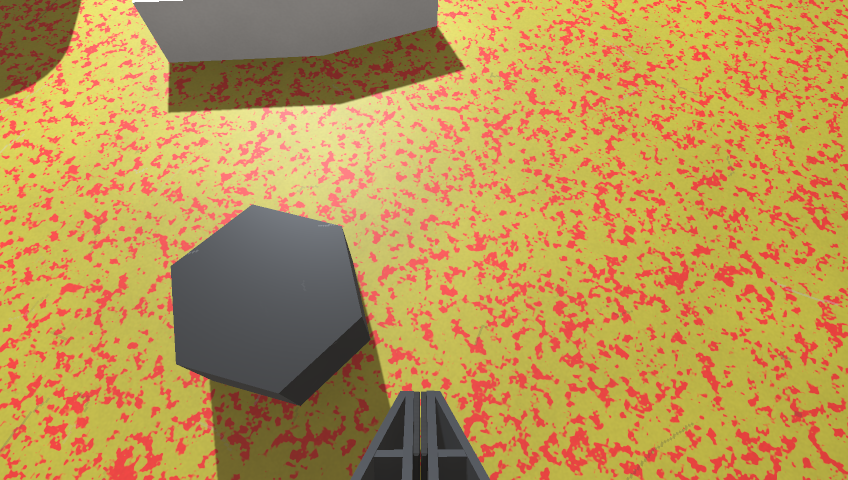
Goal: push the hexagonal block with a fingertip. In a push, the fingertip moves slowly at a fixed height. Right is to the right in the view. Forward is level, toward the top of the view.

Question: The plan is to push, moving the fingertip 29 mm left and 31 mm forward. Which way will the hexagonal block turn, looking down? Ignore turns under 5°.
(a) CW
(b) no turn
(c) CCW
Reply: c

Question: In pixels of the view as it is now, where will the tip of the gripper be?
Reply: (301, 279)

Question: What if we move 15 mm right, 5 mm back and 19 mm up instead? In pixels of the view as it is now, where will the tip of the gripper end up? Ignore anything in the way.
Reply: (504, 434)

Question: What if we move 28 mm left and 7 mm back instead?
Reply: (285, 451)

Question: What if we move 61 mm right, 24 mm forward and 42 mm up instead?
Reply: (810, 231)

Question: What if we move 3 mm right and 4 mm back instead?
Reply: (436, 435)
